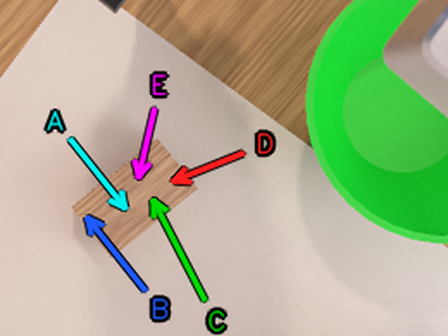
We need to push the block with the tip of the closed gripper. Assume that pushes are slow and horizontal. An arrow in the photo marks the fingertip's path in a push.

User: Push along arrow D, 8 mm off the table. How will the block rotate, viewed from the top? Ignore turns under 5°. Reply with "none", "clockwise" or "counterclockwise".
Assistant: none
